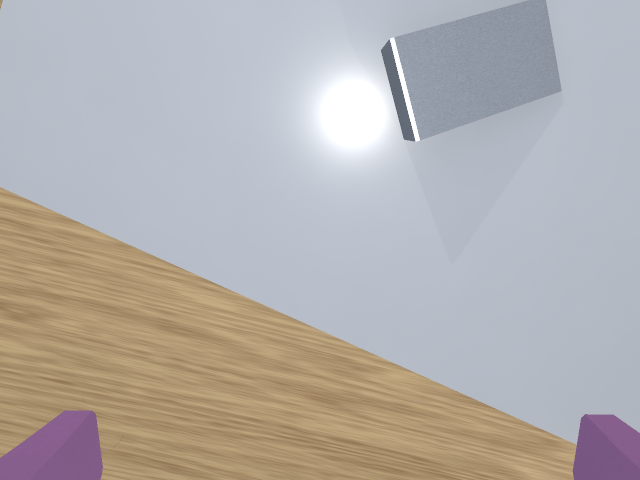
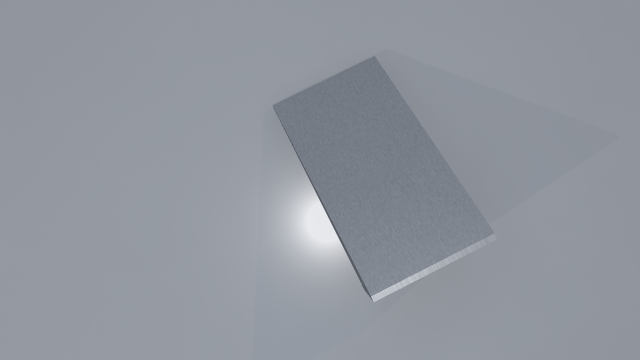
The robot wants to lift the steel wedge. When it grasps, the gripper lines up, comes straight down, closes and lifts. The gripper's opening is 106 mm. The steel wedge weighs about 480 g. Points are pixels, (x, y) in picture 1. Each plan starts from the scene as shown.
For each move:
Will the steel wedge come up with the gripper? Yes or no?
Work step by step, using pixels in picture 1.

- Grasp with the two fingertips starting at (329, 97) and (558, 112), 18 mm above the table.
Way in: clear.
The fingers overlap it by 13 mm from their tips.
They meet a corner or a slope.
That's too steep for friction to hold.
Answer: No

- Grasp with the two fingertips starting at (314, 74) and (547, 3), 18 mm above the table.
Way in: clear.
The fingers overlap it by 13 mm from their tips.
They meet a corner or a slope.
That's too steep for friction to hold.
Answer: No
